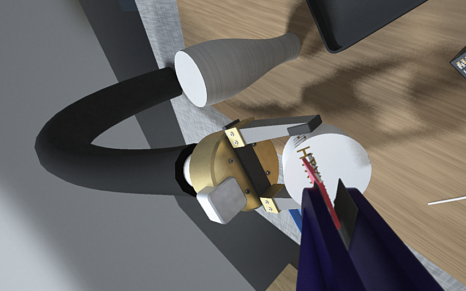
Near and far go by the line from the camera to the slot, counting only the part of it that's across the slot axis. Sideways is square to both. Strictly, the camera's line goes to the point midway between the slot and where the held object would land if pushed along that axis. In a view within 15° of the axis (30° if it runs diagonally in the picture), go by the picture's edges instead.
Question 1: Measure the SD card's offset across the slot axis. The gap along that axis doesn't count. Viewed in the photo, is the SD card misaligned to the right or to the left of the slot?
Left

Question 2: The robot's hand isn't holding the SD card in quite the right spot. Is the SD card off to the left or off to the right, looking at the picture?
It's off to the left.

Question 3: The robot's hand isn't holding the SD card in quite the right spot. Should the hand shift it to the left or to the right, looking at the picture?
It should shift it to the right.

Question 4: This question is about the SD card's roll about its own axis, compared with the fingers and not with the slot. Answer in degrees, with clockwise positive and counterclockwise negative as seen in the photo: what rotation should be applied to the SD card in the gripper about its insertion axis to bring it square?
+25°

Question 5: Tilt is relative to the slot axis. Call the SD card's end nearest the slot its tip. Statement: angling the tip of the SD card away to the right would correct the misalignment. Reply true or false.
true

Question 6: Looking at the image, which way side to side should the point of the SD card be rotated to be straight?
Right

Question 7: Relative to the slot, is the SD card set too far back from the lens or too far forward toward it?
Too far forward toward the lens, 3.8 mm.

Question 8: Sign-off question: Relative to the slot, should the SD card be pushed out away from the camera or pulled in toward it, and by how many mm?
Out away from the camera, 3.8 mm

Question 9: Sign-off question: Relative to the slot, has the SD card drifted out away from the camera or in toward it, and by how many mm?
In toward the camera, 3.8 mm
